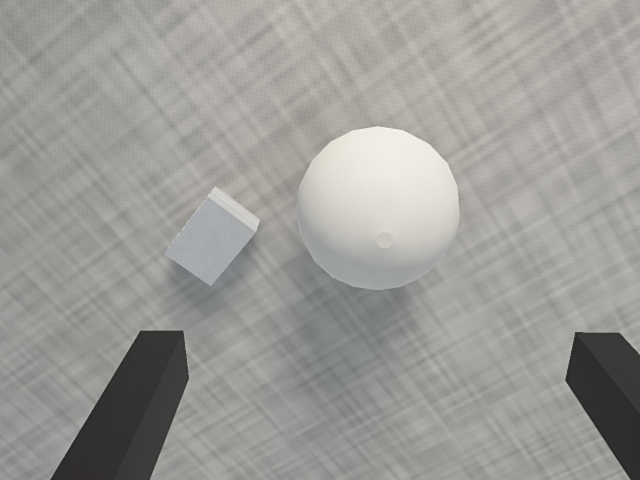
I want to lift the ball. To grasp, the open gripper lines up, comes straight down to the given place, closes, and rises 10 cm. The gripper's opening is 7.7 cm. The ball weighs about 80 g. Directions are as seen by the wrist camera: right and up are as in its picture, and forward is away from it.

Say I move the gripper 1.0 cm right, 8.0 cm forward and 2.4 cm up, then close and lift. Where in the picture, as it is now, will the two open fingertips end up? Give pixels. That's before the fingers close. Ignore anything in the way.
(271, 237) and (489, 237)

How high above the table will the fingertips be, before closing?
5.6 cm

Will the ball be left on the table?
Yes

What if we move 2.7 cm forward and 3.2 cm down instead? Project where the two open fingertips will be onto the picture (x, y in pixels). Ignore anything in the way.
(214, 452) and (516, 454)

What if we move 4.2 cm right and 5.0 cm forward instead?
(368, 314) and (627, 315)
